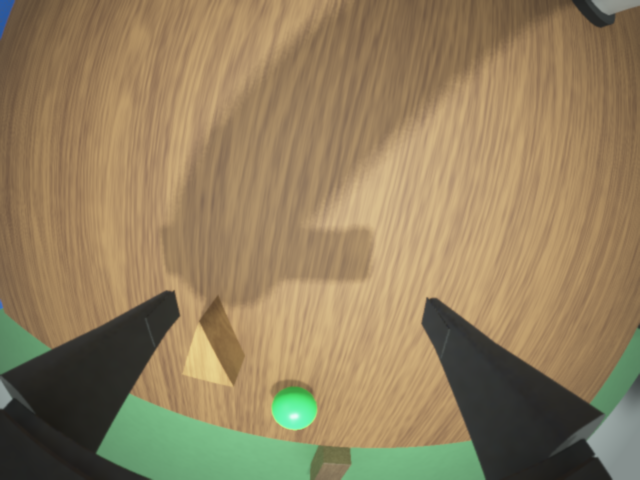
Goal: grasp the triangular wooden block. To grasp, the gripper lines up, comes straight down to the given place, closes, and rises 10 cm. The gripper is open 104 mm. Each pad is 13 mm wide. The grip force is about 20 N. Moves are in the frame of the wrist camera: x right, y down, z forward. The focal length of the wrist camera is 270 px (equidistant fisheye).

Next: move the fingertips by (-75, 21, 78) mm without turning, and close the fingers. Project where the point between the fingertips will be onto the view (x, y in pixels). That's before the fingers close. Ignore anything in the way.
(204, 307)

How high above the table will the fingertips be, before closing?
16 mm

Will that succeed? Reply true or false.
true
